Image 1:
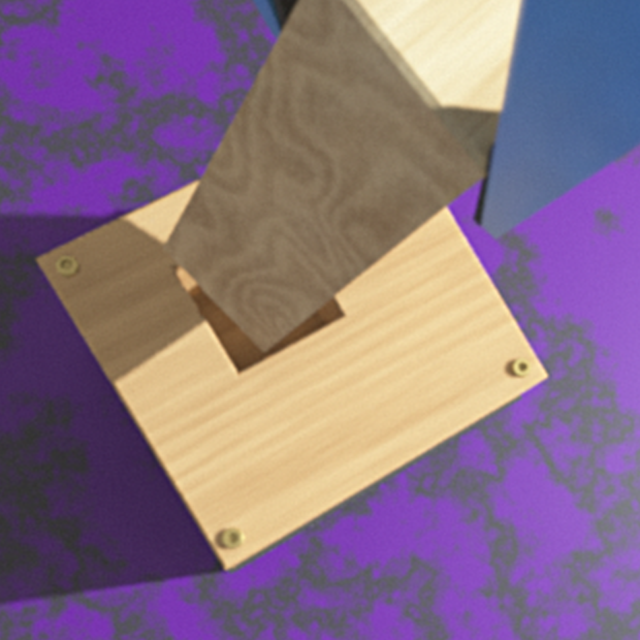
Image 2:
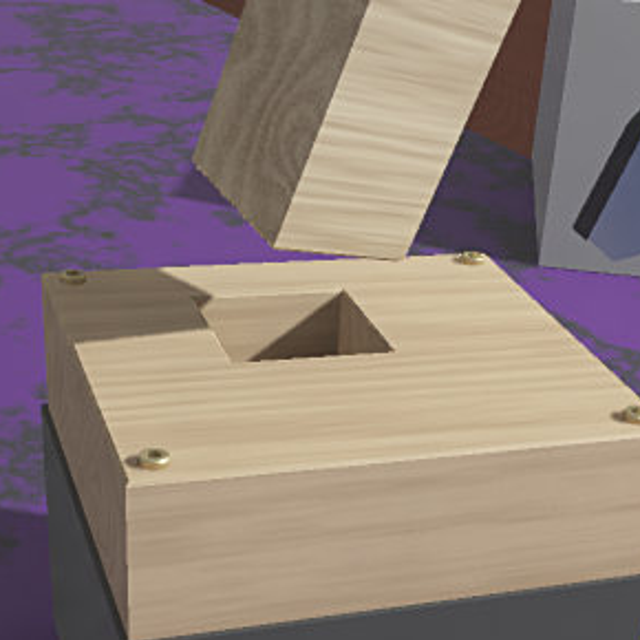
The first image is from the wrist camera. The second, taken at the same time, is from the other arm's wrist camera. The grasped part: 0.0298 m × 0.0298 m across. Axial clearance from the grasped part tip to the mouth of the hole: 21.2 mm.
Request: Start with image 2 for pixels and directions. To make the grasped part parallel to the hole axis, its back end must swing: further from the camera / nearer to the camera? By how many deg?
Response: 3° further
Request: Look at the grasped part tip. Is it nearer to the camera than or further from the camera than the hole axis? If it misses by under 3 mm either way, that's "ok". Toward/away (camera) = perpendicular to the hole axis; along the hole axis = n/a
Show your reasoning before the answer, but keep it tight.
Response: Image 2: bottom at [296, 214], hole at [290, 323]
Image 1: bottom at [258, 261], hole at [260, 291]
Let g be the gap along the axis, d the offset away from image 2's camera, and s the offset to the right in image 2
s ≈ 0.3 mm
In image 2 it looks 19.5 mm out along the axis: 0.92 g + 0.39 d = 19.5
In image 1 it looks 6.6 mm out along the axis: 0.3 g + 0.94 d + 0.15 s = 6.6
Solving: g = 21.1 mm, d = 0.2 mm
Final answer: ok
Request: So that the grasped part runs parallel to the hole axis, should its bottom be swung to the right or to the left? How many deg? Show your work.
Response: Bottom at [296, 214]
30 mm back along its center line: [358, 59]
If it were straight, that would be at [304, 43]
The difference has a component of 54.8 px to the right
At about 5.85 px/mm, that's 54.8 / 5.85 = 9.4 mm
Its back end leans asin(9.4 / 30) = 18° that way, so its bottom points to the left
Final answer: 18° right
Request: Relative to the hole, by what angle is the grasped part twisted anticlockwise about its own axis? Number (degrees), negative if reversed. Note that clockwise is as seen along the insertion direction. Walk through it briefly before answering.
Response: Across its bottom, its midline runs from [234, 207] to [355, 221]
Matched to the hole, that would run from [225, 196] to [364, 232]
So it's rolled about 17° anticlockwise
Final answer: +17
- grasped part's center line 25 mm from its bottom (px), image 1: [296, 218]
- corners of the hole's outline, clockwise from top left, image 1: [173, 266], [281, 211], [344, 315], [237, 373]
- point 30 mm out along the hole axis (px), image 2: [297, 166]
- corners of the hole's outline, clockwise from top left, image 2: [193, 297], [341, 289], [392, 351], [232, 362]
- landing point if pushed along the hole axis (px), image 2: [292, 323]
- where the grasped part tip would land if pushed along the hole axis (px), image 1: [261, 290]
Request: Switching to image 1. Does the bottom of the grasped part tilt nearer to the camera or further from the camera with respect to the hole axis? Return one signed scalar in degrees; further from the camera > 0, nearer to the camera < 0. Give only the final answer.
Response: 0
